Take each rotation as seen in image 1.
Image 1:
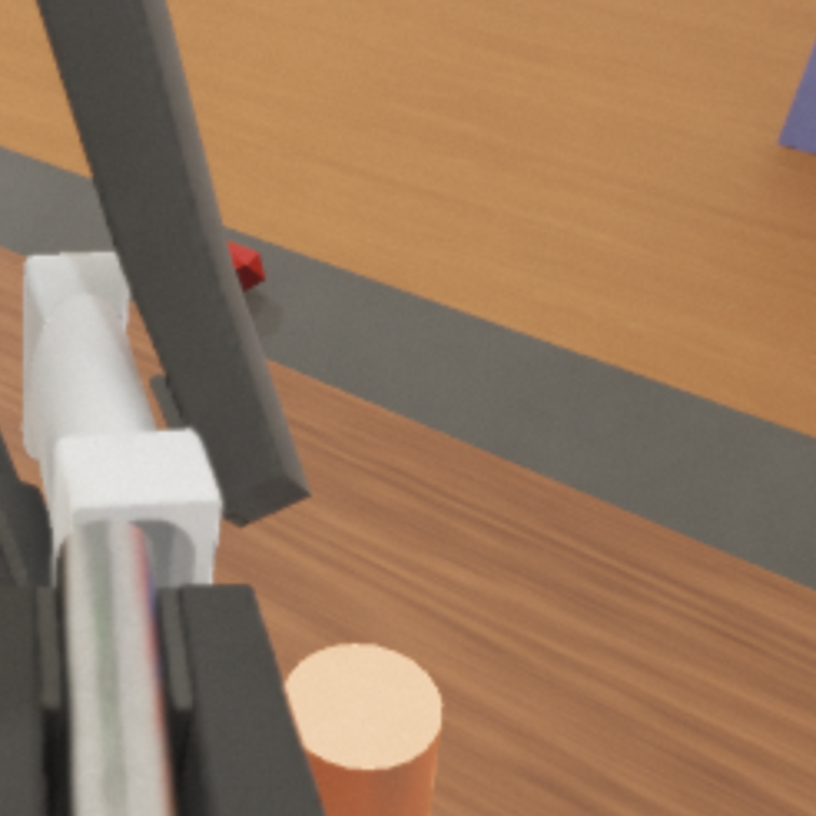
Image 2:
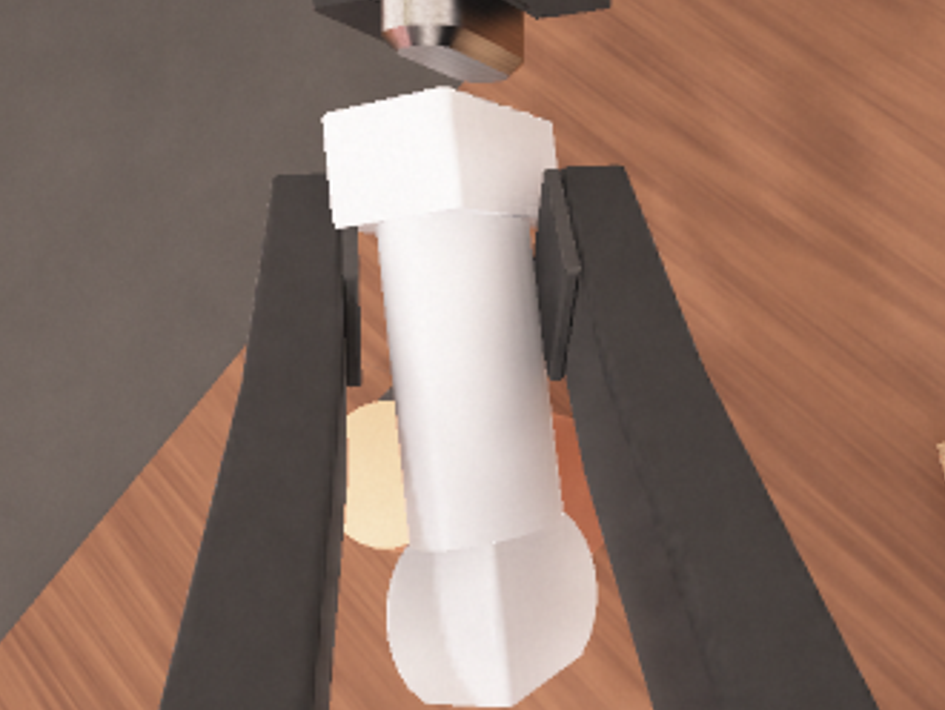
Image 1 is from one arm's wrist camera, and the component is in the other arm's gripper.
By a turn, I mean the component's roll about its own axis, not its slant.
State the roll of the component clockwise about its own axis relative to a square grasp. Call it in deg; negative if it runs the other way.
31.1
